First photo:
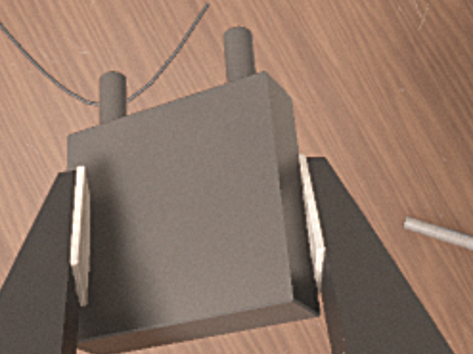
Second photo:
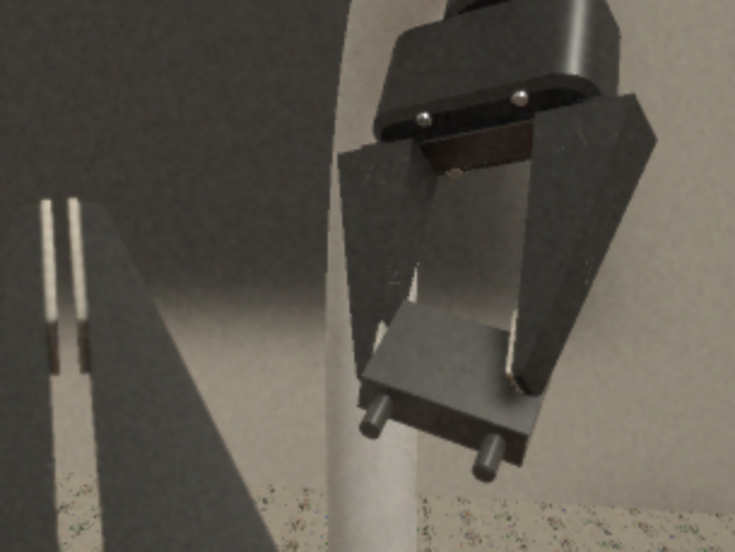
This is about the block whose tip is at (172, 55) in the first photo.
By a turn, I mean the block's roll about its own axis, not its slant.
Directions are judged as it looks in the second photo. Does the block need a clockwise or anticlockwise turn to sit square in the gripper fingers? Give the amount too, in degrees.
anticlockwise, 27.5 degrees

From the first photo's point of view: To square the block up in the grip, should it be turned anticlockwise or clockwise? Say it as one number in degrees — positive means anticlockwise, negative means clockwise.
-27.5

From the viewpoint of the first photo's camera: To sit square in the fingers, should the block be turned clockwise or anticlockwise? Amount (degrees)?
clockwise, 27.5 degrees
